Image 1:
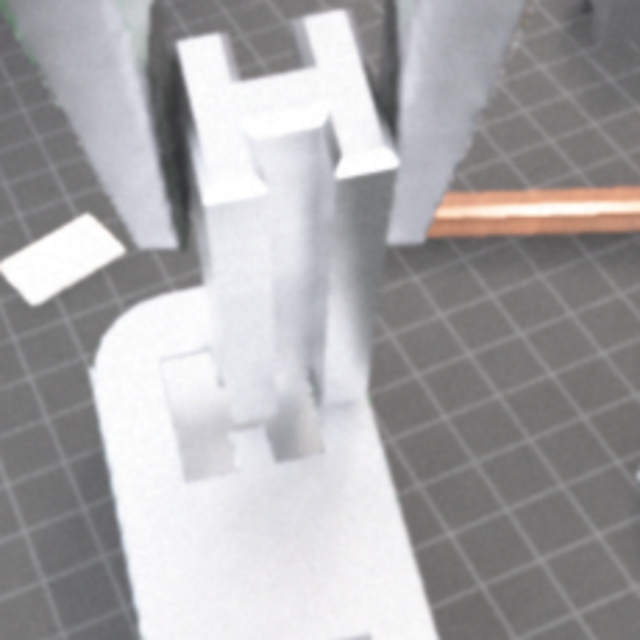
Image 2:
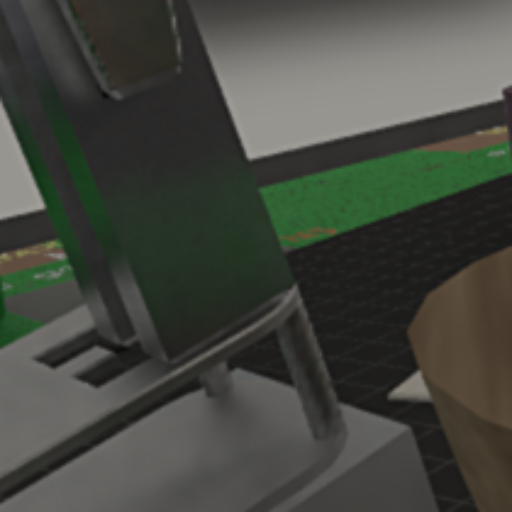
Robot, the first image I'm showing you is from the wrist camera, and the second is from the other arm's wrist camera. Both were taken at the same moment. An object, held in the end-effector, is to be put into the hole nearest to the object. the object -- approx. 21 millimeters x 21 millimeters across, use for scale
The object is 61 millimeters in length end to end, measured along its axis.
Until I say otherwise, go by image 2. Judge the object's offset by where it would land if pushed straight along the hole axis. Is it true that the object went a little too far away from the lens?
No

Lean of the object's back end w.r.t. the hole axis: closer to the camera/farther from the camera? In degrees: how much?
closer, 1°

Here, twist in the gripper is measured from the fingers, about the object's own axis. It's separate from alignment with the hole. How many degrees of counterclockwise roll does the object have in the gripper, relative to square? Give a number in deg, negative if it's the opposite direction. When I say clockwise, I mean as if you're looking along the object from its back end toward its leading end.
12
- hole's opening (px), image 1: [241, 402]
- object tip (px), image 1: [285, 354]
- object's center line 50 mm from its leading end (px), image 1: [281, 160]
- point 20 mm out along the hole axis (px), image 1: [234, 340]
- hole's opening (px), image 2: [132, 333]
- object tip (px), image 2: [198, 318]
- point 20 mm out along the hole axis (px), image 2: [83, 204]
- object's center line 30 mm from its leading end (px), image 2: [119, 120]
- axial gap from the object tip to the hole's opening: 0 mm
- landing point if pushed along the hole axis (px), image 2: [199, 321]
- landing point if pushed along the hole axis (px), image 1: [285, 355]

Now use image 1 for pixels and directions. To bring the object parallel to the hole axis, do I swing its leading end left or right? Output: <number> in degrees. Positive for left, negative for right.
0
